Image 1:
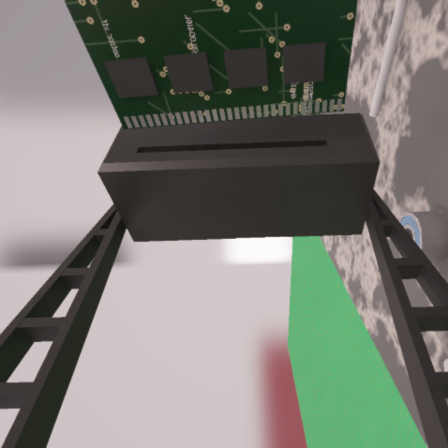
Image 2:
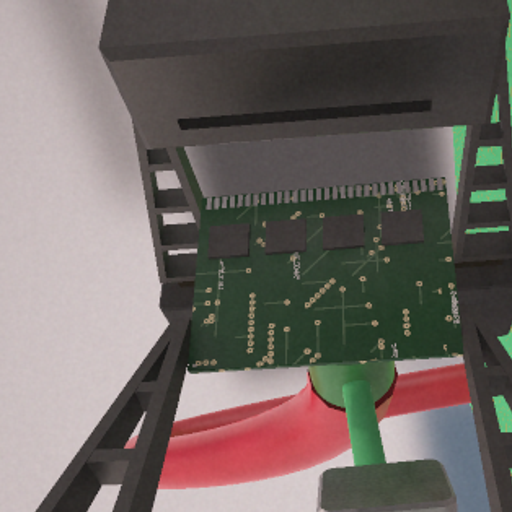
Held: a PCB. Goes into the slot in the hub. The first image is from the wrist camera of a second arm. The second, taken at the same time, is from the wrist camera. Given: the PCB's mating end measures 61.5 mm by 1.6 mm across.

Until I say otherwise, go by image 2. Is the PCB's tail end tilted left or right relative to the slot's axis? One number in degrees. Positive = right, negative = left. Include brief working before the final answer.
Leading end at [322, 189]
30 mm back along its center line: [323, 292]
If it were straight, that would be at [325, 288]
The difference has a component of 2.1 px left
At about 4.32 px/mm, that's 2.1 / 4.32 = 0.5 mm
Its tail end leans asin(0.5 / 30) = 1° that way, so its leading end points right
Final answer: -1
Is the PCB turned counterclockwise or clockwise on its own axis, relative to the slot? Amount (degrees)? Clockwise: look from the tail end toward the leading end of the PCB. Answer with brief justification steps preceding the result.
Across its leading end, its midline runs from [206, 199] to [440, 179]
Matched to the slot, that would run from [205, 195] to [440, 182]
So it's rolled about 2° counterclockwise
Final answer: 2 degrees counterclockwise
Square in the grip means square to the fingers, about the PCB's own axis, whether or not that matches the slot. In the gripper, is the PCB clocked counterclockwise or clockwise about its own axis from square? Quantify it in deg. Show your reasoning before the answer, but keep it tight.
Across its leading end, its midline runs from [206, 199] to [440, 179]
Square in the fingers, that would run from [205, 195] to [440, 182]
So it's rolled about 2° counterclockwise
Final answer: 2 degrees counterclockwise
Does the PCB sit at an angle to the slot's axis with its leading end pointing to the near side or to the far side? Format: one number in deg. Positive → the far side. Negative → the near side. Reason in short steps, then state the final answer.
Leading end at [322, 189]
30 mm back along its center line: [323, 292]
If it were straight, that would be at [325, 288]
The difference has a component of 4.3 px to the far side
At about 2.47 px/mm, that's 4.3 / 2.47 = 1.7 mm
Its tail end leans asin(1.7 / 30) = 3° that way, so its leading end points to the near side
Final answer: -3
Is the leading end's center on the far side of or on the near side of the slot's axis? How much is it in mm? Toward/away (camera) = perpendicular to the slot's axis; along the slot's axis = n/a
9.1 mm to the far side
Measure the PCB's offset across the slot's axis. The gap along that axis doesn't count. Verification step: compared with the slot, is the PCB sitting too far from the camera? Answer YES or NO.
YES
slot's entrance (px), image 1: [231, 146]
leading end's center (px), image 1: [233, 119]
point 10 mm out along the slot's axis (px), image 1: [227, 119]
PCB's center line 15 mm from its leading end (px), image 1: [225, 66]
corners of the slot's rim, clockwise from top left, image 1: [138, 147], [326, 139], [327, 145], [136, 152]
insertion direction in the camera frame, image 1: [0.04, 0.67, 0.74]
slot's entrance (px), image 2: [304, 115]
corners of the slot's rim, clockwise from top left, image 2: [176, 119], [432, 99], [431, 111], [180, 130]
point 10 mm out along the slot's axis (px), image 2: [305, 144]
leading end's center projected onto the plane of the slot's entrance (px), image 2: [320, 144]
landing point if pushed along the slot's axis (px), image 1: [239, 163]
